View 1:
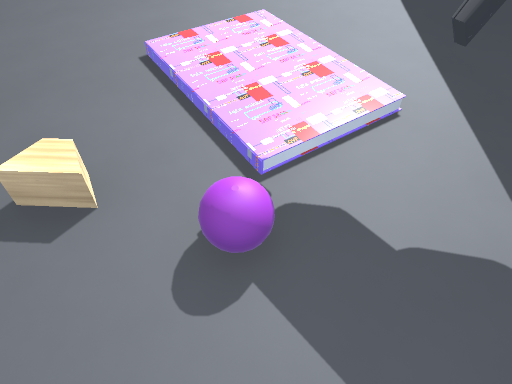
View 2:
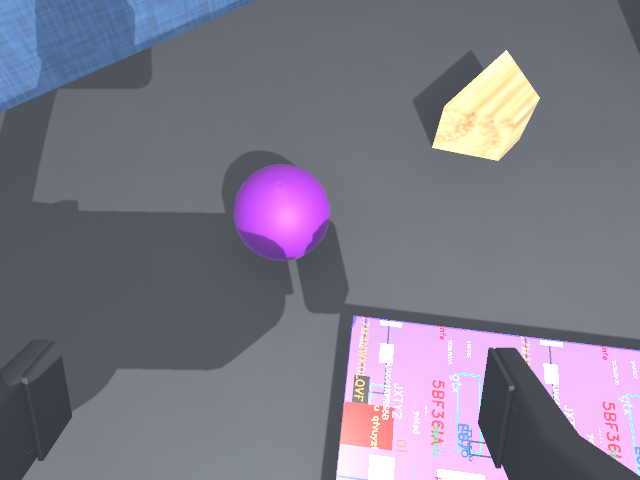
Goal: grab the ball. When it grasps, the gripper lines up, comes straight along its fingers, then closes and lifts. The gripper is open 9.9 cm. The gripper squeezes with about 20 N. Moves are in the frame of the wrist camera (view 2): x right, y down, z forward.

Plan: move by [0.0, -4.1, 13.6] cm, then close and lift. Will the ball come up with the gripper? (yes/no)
yes

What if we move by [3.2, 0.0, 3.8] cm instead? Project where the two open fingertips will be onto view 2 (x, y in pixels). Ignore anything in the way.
[227, 347] and [549, 352]

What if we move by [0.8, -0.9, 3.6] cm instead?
[148, 318] and [473, 323]

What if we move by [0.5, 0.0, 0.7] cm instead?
[101, 371] and [495, 378]

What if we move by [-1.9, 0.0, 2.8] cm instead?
[44, 354] and [386, 360]

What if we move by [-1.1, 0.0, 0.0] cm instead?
[21, 379] and [437, 386]

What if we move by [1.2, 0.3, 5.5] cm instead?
[178, 347] and [470, 352]
